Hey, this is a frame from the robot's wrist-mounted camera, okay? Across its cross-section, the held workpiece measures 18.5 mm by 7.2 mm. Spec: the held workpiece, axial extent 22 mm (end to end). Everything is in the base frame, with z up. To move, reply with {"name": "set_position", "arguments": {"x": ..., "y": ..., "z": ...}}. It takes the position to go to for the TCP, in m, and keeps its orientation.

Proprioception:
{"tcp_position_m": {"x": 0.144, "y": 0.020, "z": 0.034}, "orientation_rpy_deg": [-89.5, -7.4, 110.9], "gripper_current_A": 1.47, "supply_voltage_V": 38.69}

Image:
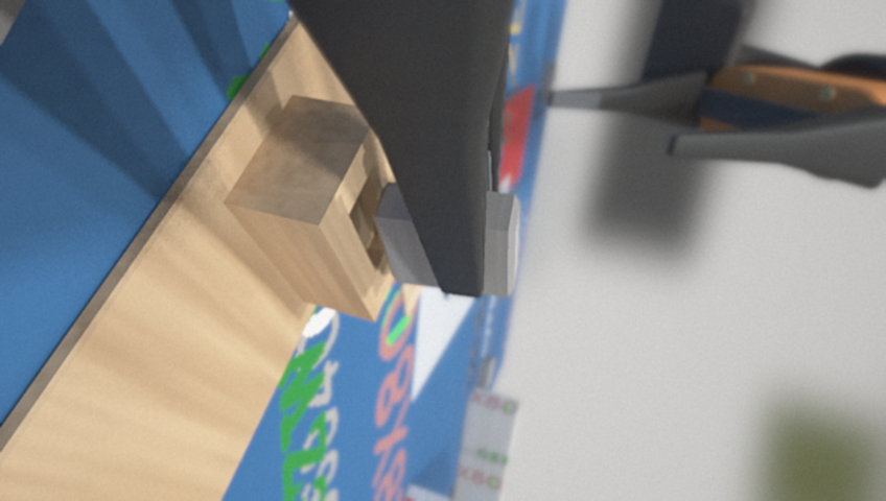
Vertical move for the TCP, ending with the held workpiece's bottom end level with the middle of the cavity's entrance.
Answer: {"name": "set_position", "arguments": {"x": 0.144, "y": 0.020, "z": 0.032}}
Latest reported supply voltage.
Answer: 38.69 V
